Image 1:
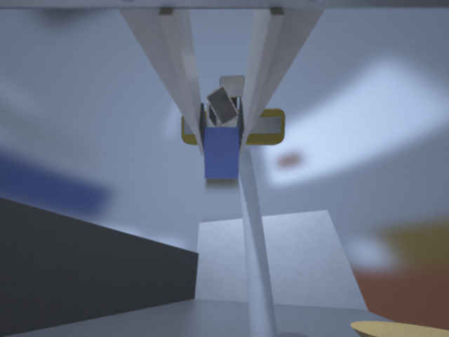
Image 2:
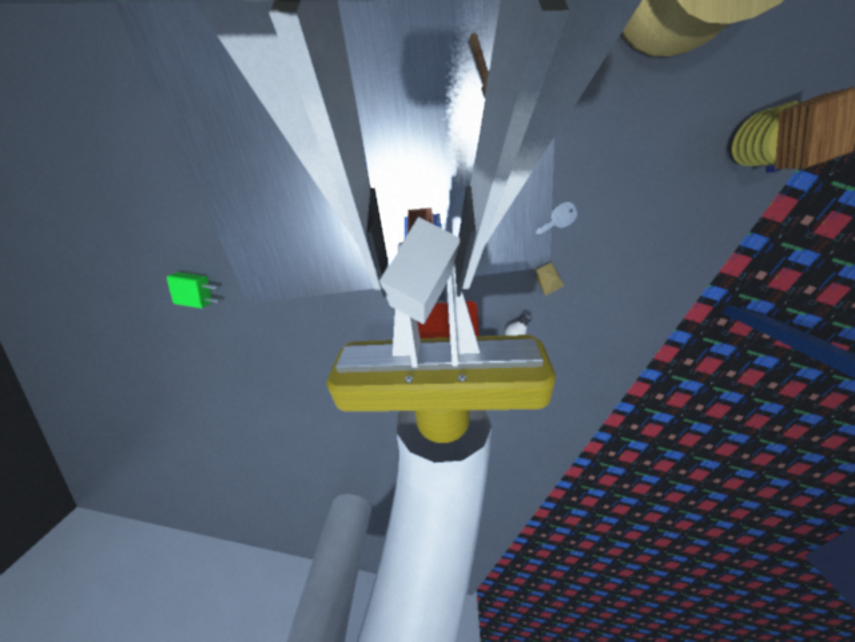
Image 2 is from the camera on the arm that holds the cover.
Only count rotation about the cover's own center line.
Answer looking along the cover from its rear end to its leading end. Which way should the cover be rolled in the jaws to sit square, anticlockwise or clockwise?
anticlockwise
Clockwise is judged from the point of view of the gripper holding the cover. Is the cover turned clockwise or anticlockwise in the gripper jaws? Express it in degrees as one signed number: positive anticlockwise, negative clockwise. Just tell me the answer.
-29
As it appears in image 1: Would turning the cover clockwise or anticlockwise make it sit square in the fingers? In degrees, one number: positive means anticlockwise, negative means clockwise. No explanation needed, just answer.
-29
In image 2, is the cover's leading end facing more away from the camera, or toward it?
away
